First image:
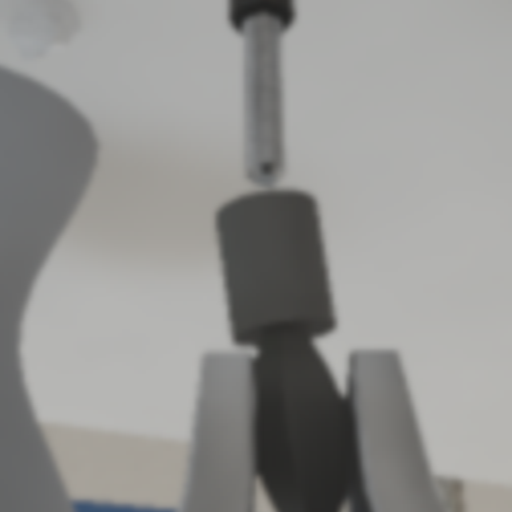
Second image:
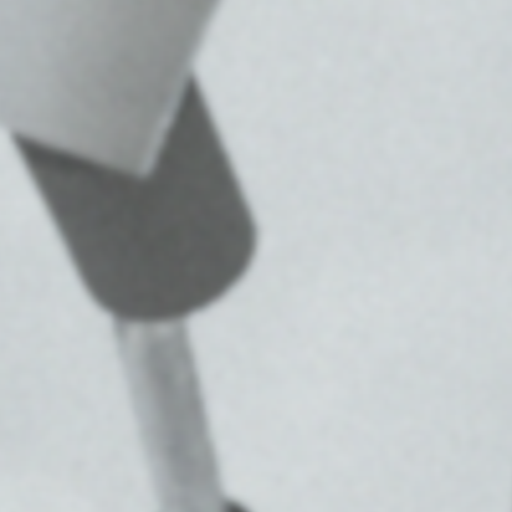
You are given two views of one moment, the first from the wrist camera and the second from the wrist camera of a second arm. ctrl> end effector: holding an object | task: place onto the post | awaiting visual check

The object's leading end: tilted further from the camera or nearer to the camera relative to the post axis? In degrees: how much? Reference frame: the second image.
Further, 5 degrees
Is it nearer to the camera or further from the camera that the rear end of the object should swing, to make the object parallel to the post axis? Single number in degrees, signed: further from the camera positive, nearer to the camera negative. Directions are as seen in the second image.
5
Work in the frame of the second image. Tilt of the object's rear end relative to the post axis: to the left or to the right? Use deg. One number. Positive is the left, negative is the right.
8
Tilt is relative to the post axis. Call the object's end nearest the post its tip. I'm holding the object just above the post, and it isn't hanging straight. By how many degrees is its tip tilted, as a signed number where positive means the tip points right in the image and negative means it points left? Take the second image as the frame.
8°
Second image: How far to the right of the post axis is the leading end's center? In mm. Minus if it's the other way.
3.4
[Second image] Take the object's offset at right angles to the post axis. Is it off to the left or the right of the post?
right
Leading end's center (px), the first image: [265, 209]
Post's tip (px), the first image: [265, 180]
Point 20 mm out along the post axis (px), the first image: [268, 289]
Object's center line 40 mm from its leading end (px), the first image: [301, 449]
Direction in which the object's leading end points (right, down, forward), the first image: [-0.13, -0.97, 0.22]
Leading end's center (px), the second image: [170, 253]
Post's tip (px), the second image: [145, 309]
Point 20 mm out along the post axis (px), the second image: [108, 151]
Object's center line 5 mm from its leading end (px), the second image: [155, 219]
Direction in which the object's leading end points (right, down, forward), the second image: [0.17, 0.62, 0.76]
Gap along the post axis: 7.2 mm
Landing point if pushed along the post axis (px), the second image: [182, 308]
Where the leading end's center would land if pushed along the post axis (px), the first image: [265, 170]
